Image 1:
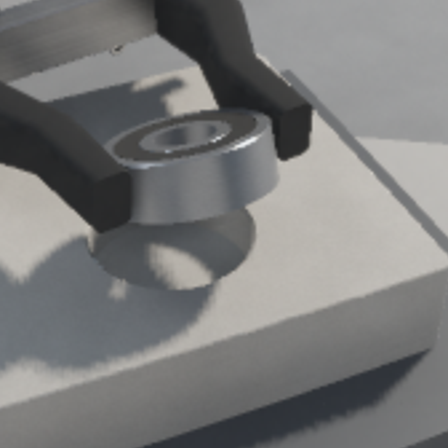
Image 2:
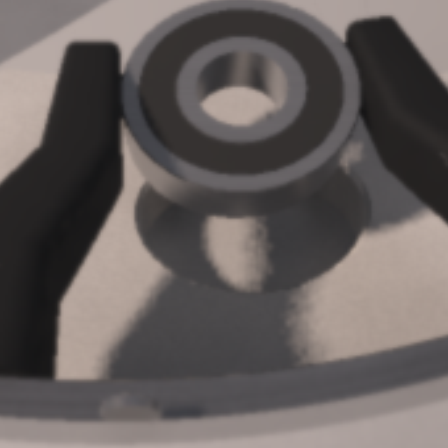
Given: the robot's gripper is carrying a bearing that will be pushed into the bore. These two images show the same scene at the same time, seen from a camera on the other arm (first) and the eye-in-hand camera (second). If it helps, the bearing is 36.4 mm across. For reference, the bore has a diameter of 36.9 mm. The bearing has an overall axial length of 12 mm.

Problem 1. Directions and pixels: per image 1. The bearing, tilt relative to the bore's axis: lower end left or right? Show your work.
Lower end at (195, 190)
10 mm back along its center line: (186, 146)
If it were straight, that would be at (195, 152)
The difference has a component of 8.8 px left
At about 4.79 px/mm, that's 8.8 / 4.79 = 1.8 mm
Its top leans asin(1.8 / 10) = 10° that way, so its lower end points right
=> Right

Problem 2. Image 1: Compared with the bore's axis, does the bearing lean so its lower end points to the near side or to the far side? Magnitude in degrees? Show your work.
If it were straight, the bearing would be seen about 53° from end-on
It's seen about 71° from end-on
Its top leans 71 - 53 = 18° to the far side, so its lower end points to the near side
=> Near side, 18°

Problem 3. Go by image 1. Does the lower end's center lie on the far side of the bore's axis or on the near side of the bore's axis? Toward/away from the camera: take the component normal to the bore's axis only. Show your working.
Image 1: lower end at (195, 190), bore at (170, 231)
Image 2: lower end at (237, 121), bore at (253, 207)
Let g be the gap along the axis, d the offset away from image 1's camera, and s the offset to the right in image 1
s ≈ 5.6 mm
In image 1 it looks 8.6 mm out along the axis: 0.77 g + 0.63 d - 0.01 s = 8.6
In image 2 it looks 15.2 mm out along the axis: 0.66 g - 0.7 d + 0.28 s = 15.2
Solving: g = 15.3 mm, d = -5.0 mm
=> Near side
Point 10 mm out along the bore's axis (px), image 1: (169, 195)
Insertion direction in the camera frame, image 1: [0.01, 0.78, 0.63]
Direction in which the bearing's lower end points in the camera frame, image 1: [0.19, 0.92, 0.34]
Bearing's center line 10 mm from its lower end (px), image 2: (241, 94)
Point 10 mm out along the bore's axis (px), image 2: (255, 169)
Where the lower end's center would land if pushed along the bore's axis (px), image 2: (235, 180)
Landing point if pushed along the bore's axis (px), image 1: (195, 246)

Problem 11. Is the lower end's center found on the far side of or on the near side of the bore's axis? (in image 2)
Far side

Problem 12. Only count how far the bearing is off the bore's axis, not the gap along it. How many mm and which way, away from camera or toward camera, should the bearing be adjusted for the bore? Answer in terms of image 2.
6.9 mm toward the camera.

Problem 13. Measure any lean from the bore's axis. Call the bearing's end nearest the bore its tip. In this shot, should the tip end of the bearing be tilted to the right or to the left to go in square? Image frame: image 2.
It should be tilted to the right.

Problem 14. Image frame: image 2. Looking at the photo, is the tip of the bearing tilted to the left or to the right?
To the left.
